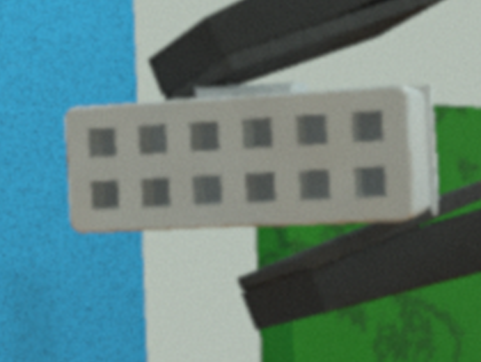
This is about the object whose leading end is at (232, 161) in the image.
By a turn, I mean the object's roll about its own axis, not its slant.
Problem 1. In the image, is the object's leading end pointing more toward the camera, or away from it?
Toward
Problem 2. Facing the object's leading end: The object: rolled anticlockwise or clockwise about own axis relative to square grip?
Clockwise
